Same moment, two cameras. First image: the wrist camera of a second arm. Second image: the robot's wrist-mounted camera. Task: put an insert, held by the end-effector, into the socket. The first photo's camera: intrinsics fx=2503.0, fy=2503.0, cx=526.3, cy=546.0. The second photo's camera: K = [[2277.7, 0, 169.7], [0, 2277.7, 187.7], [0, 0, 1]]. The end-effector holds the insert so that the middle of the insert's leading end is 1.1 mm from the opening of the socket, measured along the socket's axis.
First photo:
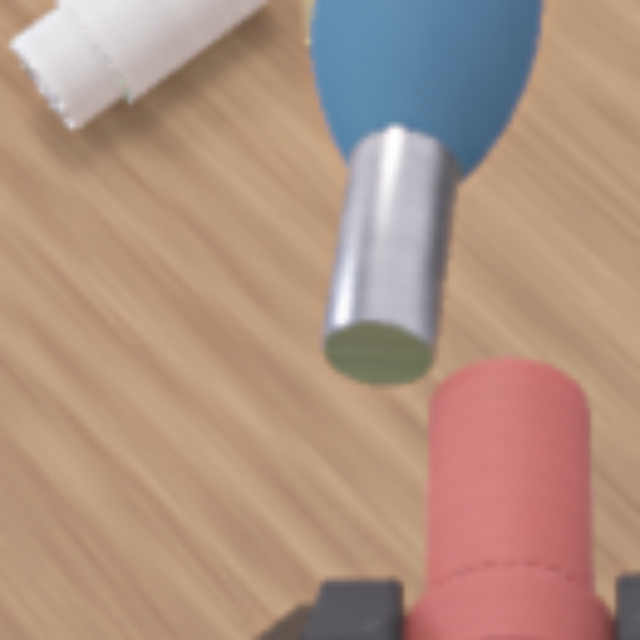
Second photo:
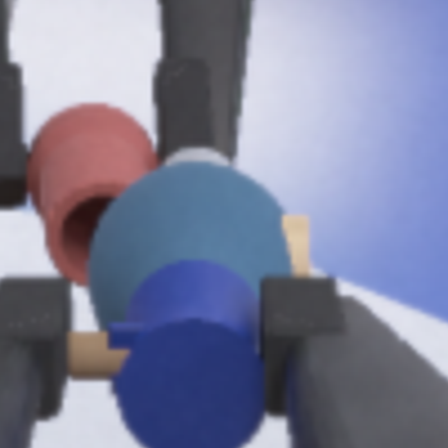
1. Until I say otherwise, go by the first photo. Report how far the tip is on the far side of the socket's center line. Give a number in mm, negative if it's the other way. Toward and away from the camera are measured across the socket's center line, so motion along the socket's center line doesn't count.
-4.8
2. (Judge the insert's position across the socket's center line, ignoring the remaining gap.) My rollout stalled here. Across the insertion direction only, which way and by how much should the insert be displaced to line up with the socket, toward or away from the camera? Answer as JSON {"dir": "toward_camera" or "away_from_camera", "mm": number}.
{"dir": "away_from_camera", "mm": 4.8}
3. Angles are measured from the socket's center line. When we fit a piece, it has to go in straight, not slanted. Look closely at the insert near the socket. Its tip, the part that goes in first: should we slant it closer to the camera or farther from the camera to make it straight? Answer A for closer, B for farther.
A
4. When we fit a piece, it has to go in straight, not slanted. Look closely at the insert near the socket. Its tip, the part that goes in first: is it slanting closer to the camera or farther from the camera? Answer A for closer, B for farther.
B
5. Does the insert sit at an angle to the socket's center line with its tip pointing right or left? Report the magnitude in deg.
5 degrees left
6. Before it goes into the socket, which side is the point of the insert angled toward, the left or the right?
It's angled toward the left.
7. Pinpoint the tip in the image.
[378, 354]
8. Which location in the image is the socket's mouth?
[508, 407]
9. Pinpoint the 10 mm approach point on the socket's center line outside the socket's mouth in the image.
[508, 313]
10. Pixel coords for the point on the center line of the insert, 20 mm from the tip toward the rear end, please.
[406, 158]
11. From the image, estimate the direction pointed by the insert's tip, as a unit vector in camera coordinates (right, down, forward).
[-0.09, 0.84, -0.53]
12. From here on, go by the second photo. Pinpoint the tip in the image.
[197, 188]
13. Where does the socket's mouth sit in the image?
[103, 236]
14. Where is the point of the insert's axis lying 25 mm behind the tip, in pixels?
[196, 243]
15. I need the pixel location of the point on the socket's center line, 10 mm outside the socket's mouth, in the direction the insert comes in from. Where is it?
[108, 265]
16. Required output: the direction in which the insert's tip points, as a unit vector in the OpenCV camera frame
[0.02, -0.21, 0.98]
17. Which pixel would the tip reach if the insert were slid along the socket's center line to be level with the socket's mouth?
[196, 185]
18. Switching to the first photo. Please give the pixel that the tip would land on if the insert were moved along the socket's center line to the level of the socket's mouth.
[377, 365]
